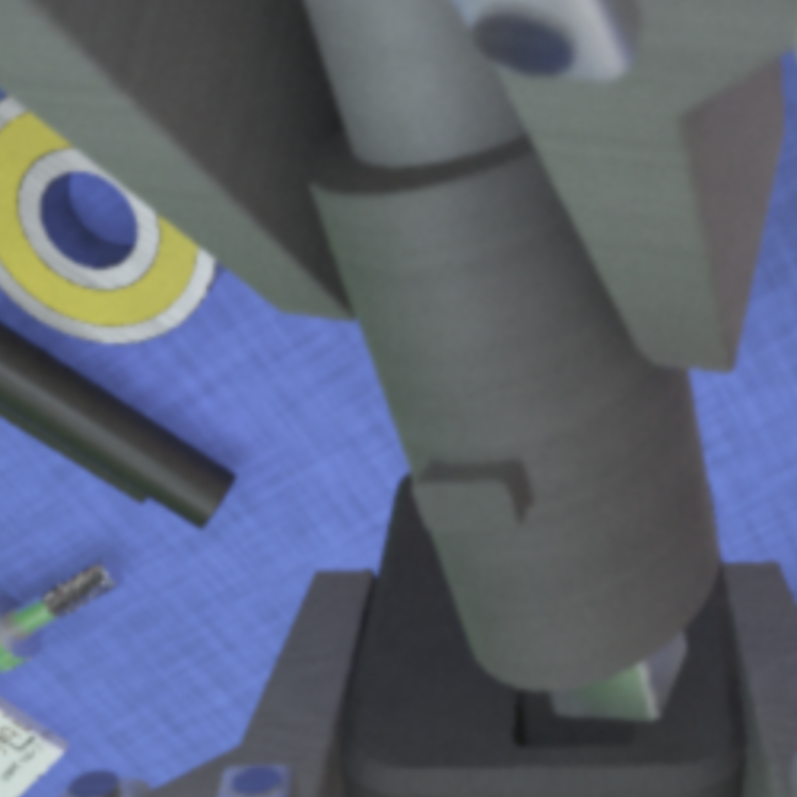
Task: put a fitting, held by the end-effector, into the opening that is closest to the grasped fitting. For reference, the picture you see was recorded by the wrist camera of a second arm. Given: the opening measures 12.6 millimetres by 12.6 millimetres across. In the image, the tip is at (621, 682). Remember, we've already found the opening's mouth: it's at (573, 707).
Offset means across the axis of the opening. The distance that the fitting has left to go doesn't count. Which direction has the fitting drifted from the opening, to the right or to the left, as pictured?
It has drifted to the right.

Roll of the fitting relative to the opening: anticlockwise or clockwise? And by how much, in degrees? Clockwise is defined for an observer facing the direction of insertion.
Clockwise, 18°

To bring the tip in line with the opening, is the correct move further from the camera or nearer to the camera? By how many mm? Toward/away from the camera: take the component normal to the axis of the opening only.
0 mm

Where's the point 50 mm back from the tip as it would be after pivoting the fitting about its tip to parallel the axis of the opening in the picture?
(622, 198)

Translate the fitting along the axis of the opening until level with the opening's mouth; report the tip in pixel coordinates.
(621, 708)

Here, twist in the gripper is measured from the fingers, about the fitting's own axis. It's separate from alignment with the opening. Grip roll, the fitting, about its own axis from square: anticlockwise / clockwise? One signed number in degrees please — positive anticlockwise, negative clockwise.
0

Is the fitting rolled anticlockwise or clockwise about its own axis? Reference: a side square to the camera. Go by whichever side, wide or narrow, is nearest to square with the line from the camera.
Clockwise

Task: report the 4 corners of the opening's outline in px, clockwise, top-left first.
(517, 671), (630, 670), (634, 746), (512, 747)

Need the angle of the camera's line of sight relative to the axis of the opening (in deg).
50°

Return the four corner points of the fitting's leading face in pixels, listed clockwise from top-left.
(587, 646), (686, 649), (658, 721), (554, 715)

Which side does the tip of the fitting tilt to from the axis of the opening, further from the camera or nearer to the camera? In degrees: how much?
0°

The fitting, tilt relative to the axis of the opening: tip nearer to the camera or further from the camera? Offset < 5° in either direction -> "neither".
neither

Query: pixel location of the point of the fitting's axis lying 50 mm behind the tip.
(500, 212)

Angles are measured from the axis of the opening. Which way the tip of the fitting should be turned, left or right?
It should be turned to the left.

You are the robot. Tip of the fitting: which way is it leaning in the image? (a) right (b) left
a
